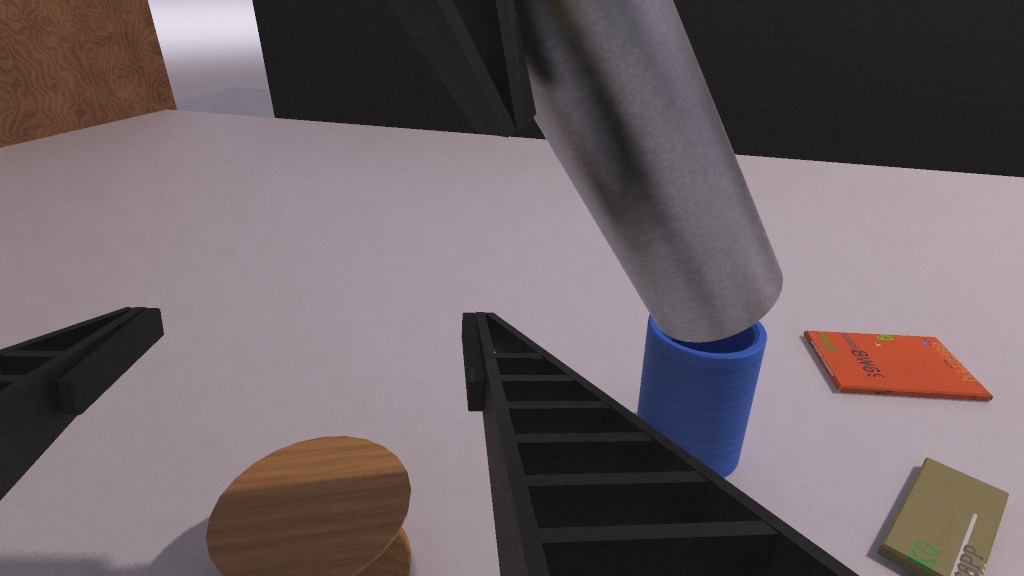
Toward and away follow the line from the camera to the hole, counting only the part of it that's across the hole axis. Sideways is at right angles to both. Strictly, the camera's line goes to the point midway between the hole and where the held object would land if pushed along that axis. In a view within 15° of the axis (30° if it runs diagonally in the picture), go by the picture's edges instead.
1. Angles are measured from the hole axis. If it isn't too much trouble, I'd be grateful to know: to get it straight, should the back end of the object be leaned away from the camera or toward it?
Away
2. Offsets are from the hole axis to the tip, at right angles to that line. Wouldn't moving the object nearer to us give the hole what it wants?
No
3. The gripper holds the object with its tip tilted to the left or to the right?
The tip is tilted to the right.
